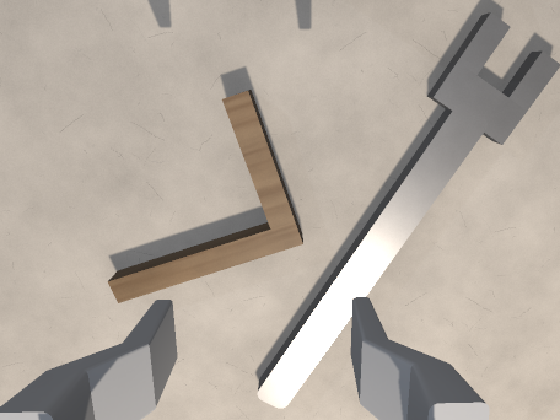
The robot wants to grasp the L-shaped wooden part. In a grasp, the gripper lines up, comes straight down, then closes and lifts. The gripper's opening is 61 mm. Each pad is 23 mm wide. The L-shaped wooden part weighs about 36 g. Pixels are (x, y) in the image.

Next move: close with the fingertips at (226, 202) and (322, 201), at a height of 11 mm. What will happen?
It's held firmly, and lifts cleanly.
